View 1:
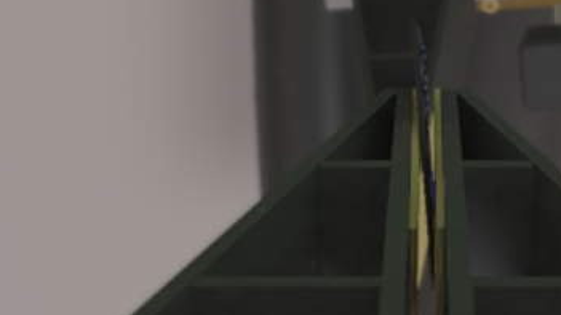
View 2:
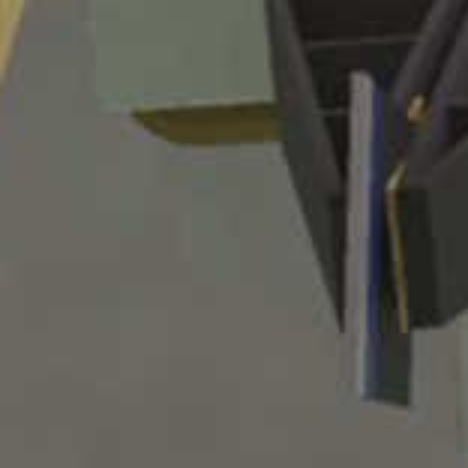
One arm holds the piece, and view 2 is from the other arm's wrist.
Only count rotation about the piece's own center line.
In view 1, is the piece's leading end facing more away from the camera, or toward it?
Away

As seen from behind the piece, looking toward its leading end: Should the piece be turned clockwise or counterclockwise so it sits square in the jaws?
Clockwise

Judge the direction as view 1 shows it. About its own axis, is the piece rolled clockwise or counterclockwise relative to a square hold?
Counterclockwise
